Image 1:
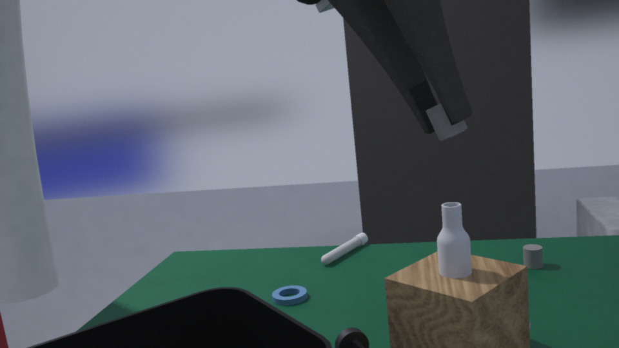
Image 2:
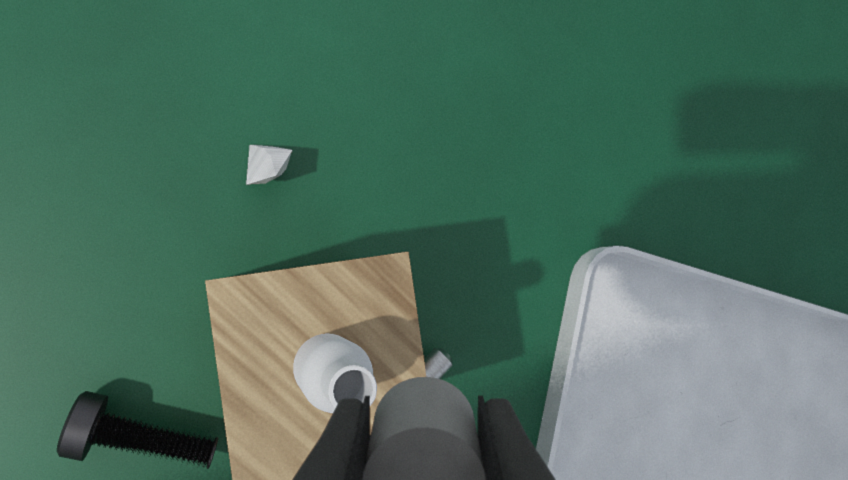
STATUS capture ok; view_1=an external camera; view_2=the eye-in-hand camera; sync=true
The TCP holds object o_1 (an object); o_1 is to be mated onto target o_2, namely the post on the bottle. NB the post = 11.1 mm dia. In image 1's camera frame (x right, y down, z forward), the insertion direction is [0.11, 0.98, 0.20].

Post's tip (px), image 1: (451, 204)
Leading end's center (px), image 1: (453, 134)
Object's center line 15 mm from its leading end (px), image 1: (442, 110)
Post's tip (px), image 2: (353, 390)
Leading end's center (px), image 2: (424, 424)
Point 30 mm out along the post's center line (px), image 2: (385, 418)
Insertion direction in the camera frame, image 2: [-0.30, 0.07, 0.95]
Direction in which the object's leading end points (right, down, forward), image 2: [0.00, -0.14, 0.99]
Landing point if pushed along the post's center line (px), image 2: (370, 384)
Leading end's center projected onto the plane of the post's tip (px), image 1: (457, 205)

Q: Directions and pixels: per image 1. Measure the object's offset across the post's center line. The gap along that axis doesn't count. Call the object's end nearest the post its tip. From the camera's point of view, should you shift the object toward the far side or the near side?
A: The far side

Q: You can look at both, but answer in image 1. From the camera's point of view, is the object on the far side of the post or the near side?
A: The near side

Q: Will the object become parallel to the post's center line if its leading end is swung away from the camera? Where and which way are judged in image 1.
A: Yes

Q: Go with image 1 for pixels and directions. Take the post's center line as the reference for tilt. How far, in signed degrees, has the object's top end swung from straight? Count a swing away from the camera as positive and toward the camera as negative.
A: +3°

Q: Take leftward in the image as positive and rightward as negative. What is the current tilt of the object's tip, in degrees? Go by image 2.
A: -17°

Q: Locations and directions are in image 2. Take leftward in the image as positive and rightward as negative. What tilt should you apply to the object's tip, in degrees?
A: 17°
